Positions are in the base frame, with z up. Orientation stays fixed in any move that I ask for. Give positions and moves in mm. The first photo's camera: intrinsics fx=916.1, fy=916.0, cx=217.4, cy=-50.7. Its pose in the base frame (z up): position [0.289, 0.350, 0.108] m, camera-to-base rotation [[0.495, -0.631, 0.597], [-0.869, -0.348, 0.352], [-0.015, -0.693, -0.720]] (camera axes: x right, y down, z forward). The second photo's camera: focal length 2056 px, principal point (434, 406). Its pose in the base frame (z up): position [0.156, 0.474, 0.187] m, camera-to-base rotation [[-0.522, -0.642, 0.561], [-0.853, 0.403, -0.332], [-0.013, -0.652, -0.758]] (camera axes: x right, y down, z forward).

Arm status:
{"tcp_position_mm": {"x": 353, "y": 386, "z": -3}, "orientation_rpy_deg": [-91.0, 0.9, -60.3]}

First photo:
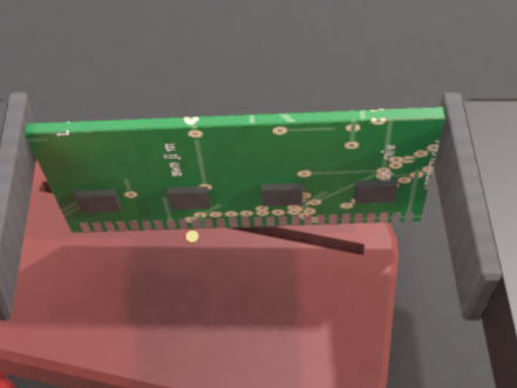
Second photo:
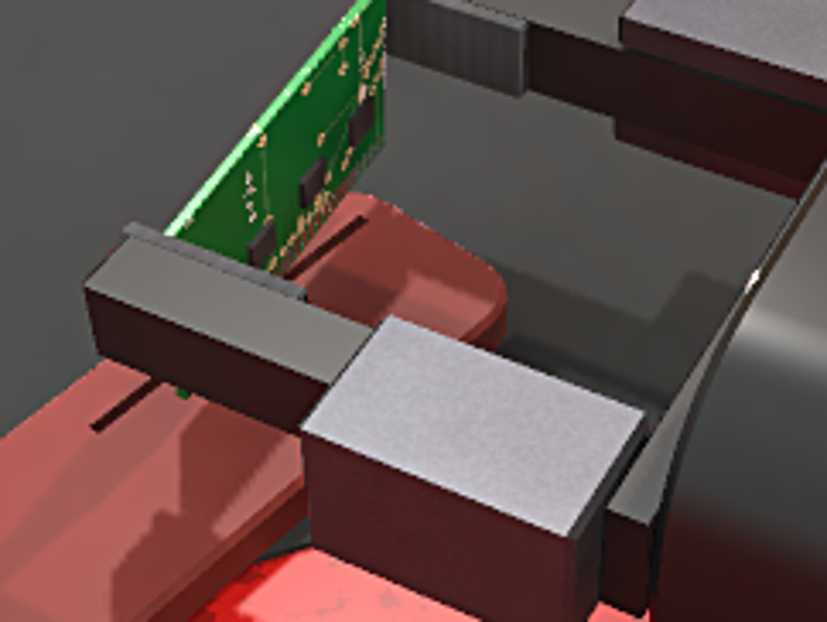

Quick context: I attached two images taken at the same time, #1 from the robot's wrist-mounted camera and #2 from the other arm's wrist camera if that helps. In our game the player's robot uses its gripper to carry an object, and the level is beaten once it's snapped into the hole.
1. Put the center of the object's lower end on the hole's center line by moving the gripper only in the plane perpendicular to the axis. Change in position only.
{"x": 0, "y": 9, "z": 0}
